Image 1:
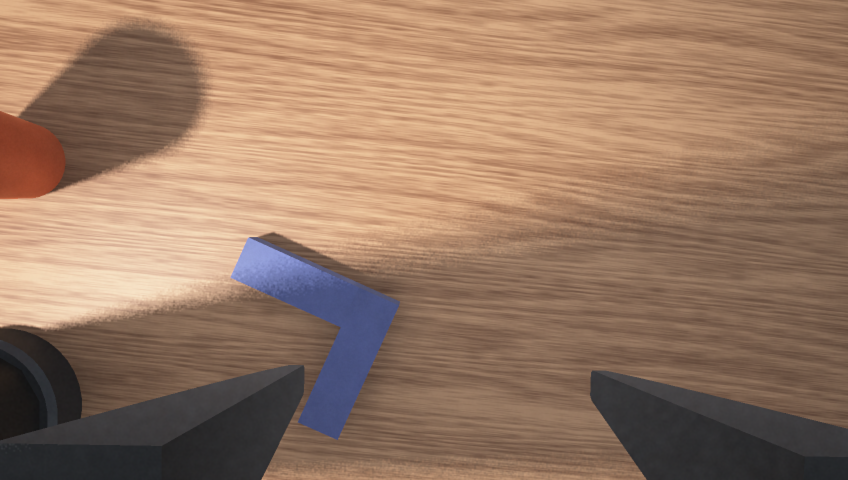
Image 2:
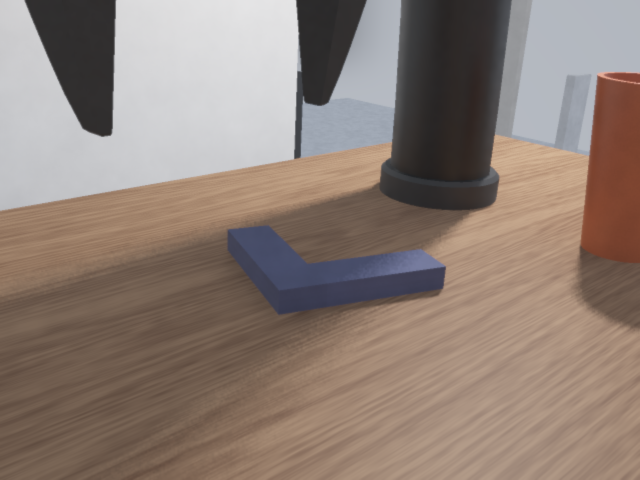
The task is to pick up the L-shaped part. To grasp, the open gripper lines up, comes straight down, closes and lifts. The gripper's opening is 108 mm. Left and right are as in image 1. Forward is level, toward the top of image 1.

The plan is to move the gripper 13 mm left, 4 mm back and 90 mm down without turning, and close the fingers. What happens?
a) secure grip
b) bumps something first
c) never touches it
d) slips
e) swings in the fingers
a
